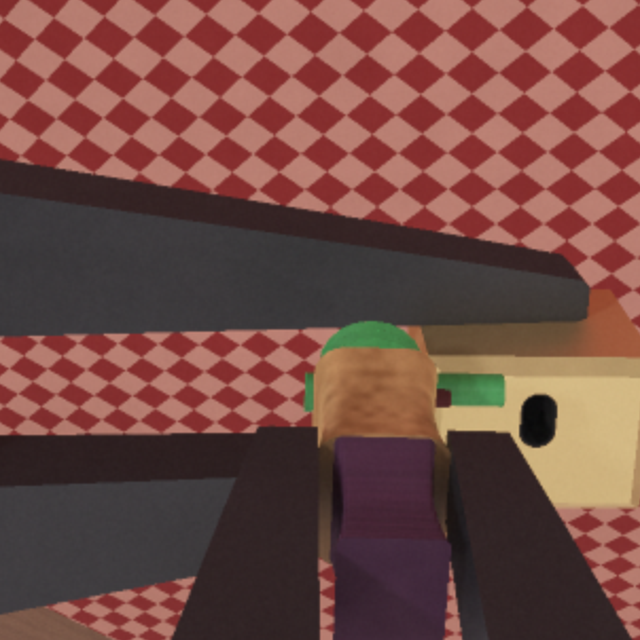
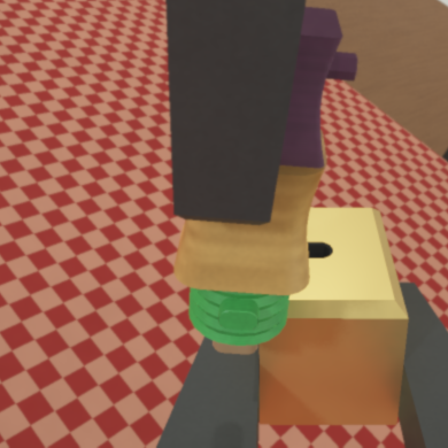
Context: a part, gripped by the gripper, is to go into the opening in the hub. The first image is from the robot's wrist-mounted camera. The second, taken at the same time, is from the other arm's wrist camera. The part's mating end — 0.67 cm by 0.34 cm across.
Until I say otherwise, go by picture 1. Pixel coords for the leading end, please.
(368, 341)
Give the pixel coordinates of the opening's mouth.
(538, 420)
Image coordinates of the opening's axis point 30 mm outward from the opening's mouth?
(592, 551)
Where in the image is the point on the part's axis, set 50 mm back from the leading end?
(390, 607)
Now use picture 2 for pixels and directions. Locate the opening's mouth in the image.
(309, 249)
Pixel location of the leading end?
(235, 345)
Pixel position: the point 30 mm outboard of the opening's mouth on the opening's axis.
(314, 97)
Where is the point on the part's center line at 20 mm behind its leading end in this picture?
(245, 234)
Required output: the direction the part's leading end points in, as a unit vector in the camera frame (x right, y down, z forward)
[-0.09, 0.90, 0.43]
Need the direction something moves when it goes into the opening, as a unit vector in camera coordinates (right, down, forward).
[0.00, 0.91, 0.40]
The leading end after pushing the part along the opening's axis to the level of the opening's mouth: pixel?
(235, 347)
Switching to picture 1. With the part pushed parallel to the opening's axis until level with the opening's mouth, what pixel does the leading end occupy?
(368, 339)
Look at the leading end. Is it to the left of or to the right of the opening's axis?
Left
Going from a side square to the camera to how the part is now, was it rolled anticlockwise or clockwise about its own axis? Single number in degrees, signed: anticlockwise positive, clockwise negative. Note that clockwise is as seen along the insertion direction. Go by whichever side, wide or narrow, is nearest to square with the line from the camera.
-6
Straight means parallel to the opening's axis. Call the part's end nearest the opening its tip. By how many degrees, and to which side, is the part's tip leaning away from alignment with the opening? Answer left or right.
3 degrees, right
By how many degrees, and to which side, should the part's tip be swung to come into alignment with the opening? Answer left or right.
3 degrees, left
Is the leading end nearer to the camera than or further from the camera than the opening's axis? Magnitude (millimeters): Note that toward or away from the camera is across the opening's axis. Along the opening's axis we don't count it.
Nearer, 19.1 mm
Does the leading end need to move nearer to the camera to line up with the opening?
No
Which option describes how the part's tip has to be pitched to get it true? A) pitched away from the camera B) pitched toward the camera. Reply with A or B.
A
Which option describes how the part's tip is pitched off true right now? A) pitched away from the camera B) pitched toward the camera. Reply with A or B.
B
